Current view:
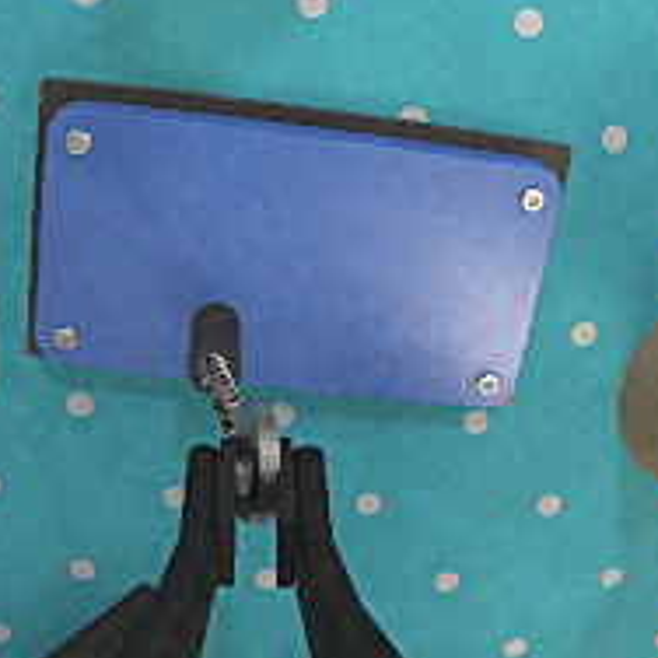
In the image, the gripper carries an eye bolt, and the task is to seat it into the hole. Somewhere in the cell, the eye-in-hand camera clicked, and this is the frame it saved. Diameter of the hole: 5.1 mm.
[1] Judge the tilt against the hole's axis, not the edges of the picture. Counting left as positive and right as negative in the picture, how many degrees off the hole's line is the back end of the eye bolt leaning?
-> -11°

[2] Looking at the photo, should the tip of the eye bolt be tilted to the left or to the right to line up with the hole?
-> To the right.

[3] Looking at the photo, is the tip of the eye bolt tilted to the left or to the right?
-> To the left.

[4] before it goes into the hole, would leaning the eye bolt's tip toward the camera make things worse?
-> no

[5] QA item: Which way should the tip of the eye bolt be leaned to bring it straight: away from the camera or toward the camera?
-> The tip should be leaned 3° toward the camera.

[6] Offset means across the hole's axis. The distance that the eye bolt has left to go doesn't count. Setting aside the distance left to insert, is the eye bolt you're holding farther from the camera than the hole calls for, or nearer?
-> Nearer

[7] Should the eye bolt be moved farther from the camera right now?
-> Yes
